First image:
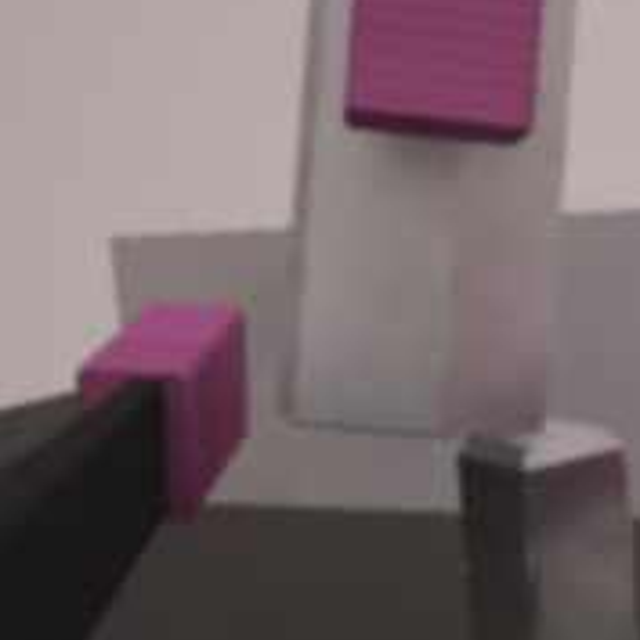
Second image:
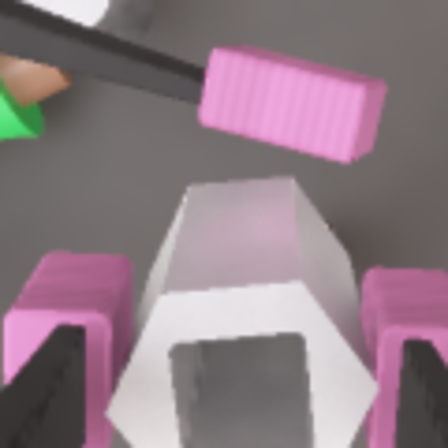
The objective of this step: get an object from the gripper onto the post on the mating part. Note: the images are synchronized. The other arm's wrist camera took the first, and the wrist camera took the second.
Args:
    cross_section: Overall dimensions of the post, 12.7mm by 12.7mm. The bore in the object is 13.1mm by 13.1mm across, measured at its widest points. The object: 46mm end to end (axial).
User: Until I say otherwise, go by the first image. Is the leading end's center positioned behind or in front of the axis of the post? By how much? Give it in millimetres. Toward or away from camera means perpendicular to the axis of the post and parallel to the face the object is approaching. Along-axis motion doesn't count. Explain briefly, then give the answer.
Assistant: The first image: leading end at (408, 423), post at (538, 432)
The second image: leading end at (249, 263), post at (272, 355)
Let g be the gap along the axis, d the offset away from the first image's camera, and s the offset to the right in the first image
s ≈ -12.5 mm
In the first image it looks 1.9 mm out along the axis: 0.98 g + 0.2 d + 0.01 s = 1.9
In the second image it looks -7.1 mm across the axis (right is positive): 0.98 d + 0.2 s = -7.1
Solving: g = 3.0 mm, d = -4.7 mm
Answer: in front, 4.7 mm
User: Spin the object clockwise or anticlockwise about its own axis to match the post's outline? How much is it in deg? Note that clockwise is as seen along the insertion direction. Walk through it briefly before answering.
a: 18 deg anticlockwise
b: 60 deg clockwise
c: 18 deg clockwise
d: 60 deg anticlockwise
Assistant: Across its leading end, its midline runs from (284, 418) to (523, 427)
Matched to the post, that would run from (295, 422) to (507, 423)
So it's rolled about 18° clockwise
Answer: a
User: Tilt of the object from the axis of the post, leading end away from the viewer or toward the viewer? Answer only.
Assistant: toward
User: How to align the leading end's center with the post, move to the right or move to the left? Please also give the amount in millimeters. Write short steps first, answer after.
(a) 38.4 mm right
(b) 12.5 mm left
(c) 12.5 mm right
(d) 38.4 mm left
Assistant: Leading end at (408, 423), post at (538, 432)
Gap along the axis ≈ 3.1 mm
Pushed straight on, it lands at (411, 454)
Its miss has a component of 128.7 px to the left
Scale that way ≈ 10.33 px/mm
Offset = 128.7 / 10.33 = 12.5 mm
Answer: c
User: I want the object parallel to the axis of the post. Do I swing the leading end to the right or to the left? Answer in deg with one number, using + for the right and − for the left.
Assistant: 9
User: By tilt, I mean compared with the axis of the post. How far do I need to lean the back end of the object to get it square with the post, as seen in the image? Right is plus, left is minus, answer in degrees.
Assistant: -9°
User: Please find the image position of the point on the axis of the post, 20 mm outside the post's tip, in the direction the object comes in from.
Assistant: (522, 234)
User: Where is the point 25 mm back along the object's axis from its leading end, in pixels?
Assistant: (428, 162)
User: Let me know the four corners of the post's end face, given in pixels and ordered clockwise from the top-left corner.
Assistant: (465, 435), (549, 417), (612, 428), (525, 449)
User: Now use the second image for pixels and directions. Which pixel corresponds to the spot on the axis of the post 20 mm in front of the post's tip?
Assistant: (259, 388)
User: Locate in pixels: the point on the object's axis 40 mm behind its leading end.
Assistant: (244, 378)
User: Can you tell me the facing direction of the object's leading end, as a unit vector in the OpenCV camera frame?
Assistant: [-0.07, -0.28, 0.96]
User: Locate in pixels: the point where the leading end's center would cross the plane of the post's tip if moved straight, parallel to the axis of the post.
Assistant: (251, 261)
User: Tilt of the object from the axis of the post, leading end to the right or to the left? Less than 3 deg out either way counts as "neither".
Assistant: left
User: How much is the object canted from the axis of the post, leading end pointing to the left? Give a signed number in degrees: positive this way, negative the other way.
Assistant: 4
